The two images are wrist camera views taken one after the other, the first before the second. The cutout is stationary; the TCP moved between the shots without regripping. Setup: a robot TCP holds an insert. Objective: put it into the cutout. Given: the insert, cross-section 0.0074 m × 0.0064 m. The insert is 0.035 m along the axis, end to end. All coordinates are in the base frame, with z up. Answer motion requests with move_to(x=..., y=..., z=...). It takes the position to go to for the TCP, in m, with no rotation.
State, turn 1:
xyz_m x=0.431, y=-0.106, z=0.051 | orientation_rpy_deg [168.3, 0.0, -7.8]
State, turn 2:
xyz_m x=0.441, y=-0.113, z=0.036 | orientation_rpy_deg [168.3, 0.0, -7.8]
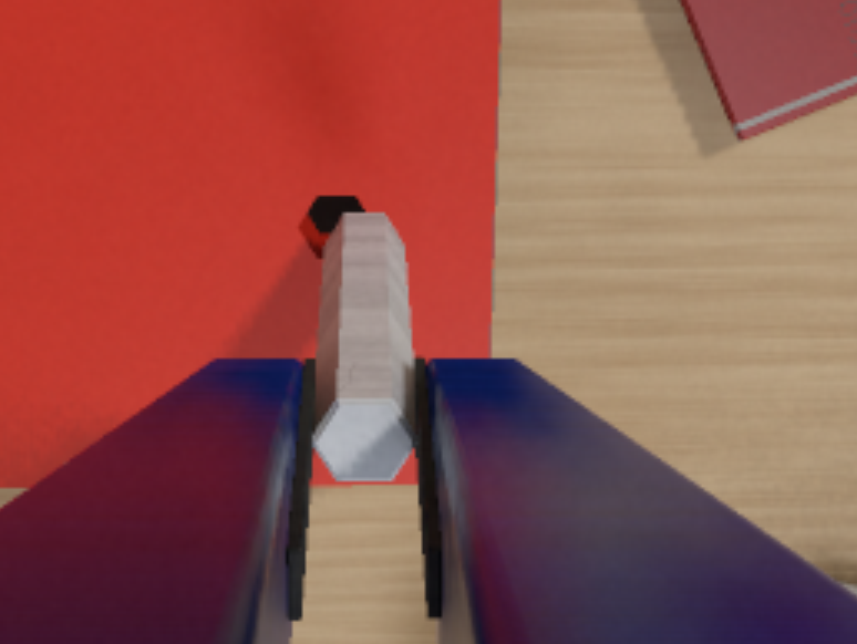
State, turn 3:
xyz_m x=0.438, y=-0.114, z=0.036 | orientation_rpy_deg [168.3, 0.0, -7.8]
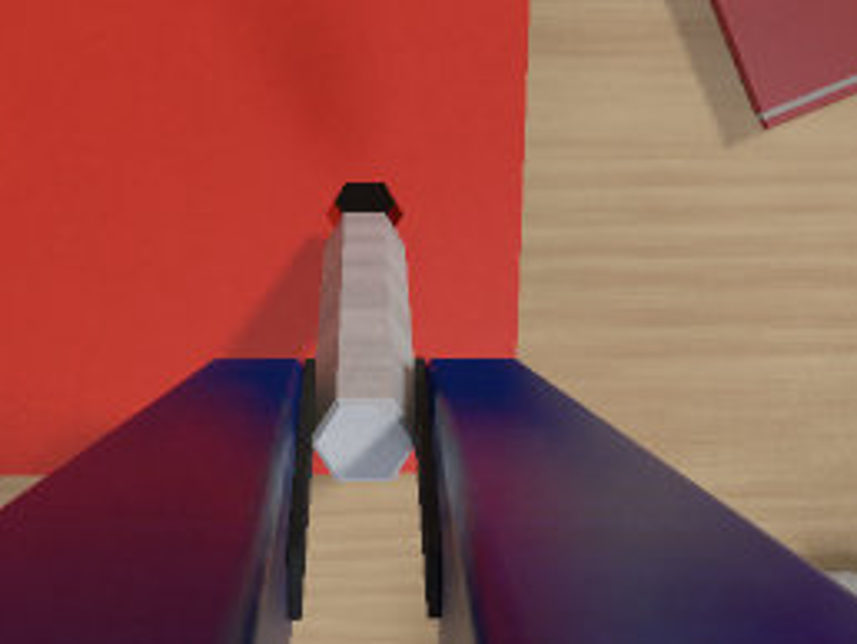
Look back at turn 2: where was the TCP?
x=0.441, y=-0.113, z=0.036
